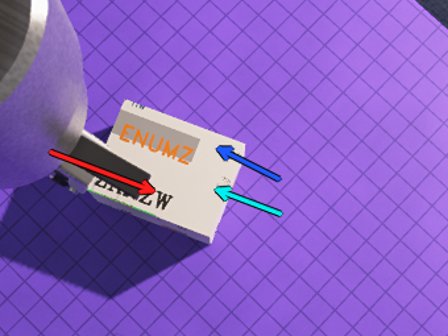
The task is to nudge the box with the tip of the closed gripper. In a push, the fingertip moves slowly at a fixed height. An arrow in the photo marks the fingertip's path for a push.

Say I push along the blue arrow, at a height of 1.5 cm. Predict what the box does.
It slides, and turns counterclockwise by about 25° (seen from above).
